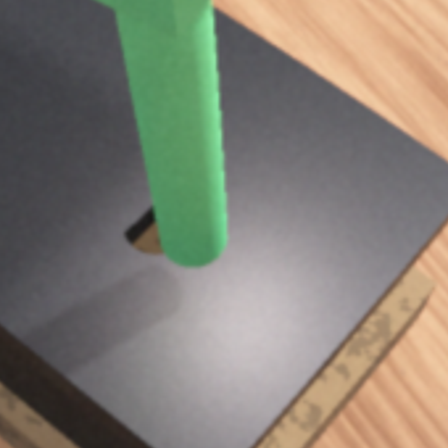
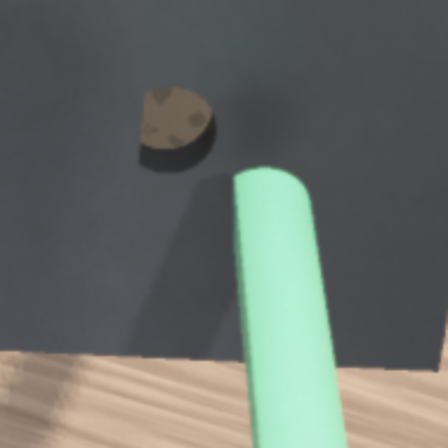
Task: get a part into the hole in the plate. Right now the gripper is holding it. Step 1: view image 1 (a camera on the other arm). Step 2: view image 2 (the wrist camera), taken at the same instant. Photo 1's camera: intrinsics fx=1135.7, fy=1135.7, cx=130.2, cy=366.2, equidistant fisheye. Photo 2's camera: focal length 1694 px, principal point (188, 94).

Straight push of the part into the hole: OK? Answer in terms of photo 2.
Not yet. Tilt the part's back end 3.6 degrees to the right and 9.4 degrees toward the viewer, pivoting on its tip. Twist it 6.3 degrees clockwise, as seen from its back end. Move the part 6.2 mm to the left and 4.2 mm toward the viewer. Then guide it straight in.
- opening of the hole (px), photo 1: (155, 227)
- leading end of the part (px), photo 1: (193, 236)
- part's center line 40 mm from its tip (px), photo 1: (166, 32)
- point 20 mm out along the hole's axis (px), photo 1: (163, 127)
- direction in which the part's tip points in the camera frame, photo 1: [0.10, 0.31, 0.95]
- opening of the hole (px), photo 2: (169, 130)
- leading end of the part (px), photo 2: (261, 207)
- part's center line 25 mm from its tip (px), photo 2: (287, 432)
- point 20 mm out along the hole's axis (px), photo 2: (185, 245)
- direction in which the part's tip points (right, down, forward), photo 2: [-0.03, -0.54, 0.84]
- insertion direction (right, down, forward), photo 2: [-0.07, -0.39, 0.92]
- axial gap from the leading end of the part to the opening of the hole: 8.4 mm
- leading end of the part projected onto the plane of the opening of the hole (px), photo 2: (251, 162)
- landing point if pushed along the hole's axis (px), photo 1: (188, 273)

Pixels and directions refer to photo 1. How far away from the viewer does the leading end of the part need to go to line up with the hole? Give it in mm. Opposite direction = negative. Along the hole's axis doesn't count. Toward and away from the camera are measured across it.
6.0

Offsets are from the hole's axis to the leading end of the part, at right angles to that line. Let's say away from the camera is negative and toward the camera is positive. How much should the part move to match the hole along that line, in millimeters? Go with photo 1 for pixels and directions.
-6.0 mm
